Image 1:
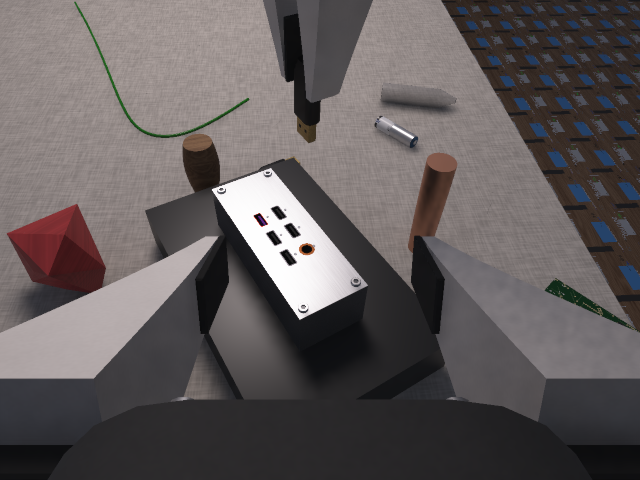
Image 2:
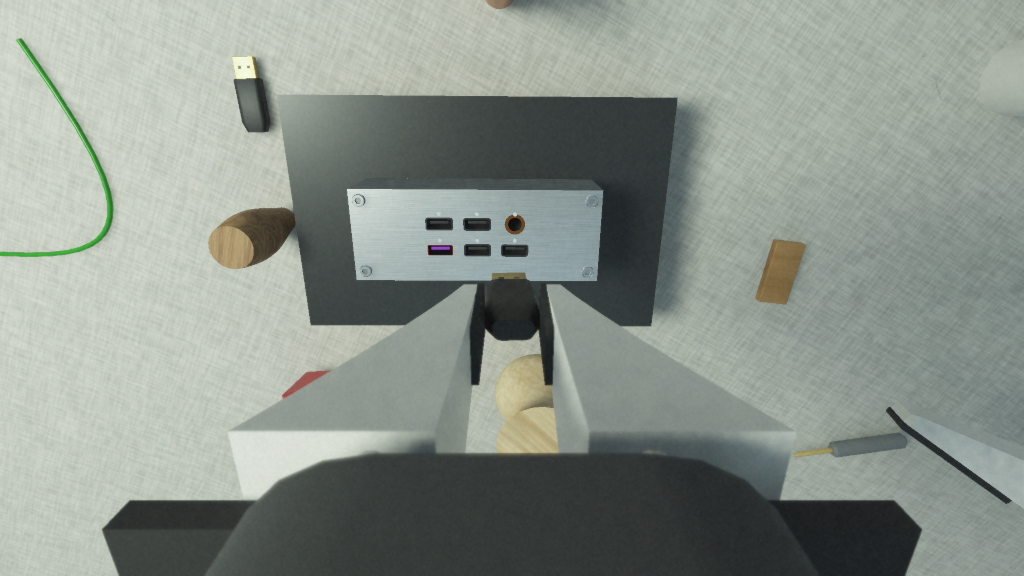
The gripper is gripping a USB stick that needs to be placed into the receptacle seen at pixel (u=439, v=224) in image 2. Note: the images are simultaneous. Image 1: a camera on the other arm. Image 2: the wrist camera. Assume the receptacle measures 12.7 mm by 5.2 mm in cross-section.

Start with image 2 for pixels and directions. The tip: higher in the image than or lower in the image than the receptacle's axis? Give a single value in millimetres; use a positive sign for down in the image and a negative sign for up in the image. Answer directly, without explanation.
-0.9
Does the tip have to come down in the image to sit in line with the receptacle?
Yes
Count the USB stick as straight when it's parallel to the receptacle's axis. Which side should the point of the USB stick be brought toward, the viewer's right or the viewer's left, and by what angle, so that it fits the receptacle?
The viewer's right, 2°
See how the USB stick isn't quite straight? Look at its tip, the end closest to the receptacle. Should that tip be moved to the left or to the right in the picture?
Right
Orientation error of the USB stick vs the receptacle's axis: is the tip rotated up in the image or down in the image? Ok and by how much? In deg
0 degrees
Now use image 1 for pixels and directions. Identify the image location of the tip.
(306, 136)
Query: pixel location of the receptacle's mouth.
(278, 212)
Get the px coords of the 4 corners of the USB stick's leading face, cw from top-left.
(296, 131), (304, 128), (315, 141), (308, 143)
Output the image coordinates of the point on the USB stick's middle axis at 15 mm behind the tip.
(306, 112)
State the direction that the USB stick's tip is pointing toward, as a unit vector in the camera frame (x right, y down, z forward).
[-0.04, 0.65, 0.76]
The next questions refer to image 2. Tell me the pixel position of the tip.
(508, 278)
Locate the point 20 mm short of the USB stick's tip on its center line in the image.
(510, 299)
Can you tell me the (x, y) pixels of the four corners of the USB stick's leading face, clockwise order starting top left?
(491, 272), (525, 272), (525, 284), (491, 284)
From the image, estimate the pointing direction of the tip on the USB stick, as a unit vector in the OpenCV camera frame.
[-0.04, -0.35, 0.93]
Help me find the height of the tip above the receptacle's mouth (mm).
86.8
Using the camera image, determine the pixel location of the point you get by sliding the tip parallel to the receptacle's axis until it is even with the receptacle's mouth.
(507, 222)
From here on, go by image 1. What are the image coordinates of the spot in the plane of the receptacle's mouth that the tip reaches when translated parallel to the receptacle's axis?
(305, 245)
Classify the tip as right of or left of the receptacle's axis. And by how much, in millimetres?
17.8 mm right
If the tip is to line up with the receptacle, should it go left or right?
Left
